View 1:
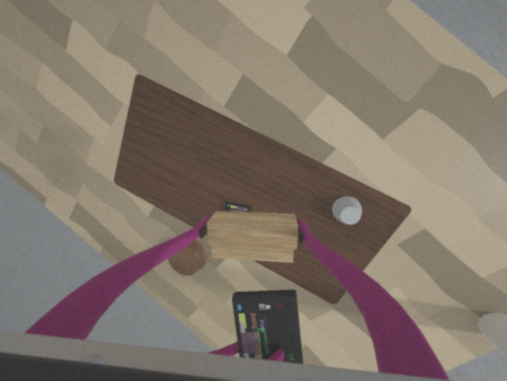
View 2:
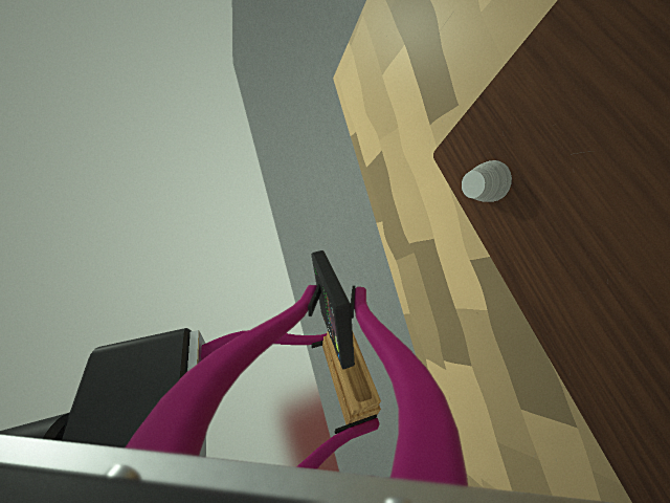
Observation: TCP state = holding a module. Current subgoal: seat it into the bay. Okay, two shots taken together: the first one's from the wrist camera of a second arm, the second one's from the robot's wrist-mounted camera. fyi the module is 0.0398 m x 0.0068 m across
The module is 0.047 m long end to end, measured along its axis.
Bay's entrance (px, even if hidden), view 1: (253, 252)
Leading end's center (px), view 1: (263, 292)
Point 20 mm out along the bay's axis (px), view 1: (253, 279)
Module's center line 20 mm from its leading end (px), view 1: (267, 322)
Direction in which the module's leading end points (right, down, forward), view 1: [-0.11, -0.99, -0.09]
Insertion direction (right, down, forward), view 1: [0.00, -0.97, -0.25]
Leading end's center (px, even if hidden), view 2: (336, 336)
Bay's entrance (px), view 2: (351, 362)
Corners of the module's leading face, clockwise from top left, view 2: (323, 313), (330, 310), (352, 365), (343, 368)
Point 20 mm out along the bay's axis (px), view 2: (356, 346)
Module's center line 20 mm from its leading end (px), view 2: (333, 313)
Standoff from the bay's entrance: 21 mm
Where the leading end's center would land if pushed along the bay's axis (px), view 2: (333, 354)
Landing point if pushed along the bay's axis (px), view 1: (264, 262)

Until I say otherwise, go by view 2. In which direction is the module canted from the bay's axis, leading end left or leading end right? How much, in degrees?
11 degrees right

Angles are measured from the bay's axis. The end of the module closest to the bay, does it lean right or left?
It leans right.

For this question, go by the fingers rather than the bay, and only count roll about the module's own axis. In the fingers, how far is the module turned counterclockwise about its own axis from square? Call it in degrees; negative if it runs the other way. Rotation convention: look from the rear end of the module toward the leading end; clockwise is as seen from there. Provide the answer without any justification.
24

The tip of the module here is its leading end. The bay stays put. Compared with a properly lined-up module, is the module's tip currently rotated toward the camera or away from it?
The tip is rotated 2° toward the camera.

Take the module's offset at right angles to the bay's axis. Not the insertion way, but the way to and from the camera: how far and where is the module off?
1 mm too far from the camera

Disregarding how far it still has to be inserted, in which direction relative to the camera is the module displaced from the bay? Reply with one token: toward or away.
away

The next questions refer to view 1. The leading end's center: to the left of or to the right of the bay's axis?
Right

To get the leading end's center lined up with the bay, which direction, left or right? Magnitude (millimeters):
7 mm left

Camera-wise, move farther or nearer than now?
Farther

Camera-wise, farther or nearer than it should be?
Nearer
